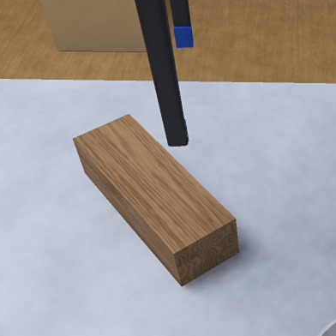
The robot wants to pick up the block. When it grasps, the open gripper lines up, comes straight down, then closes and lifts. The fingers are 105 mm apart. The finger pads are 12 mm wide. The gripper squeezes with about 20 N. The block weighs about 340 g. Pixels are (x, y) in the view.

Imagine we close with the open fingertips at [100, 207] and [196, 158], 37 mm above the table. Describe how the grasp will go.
It's held firmly, and lifts cleanly.
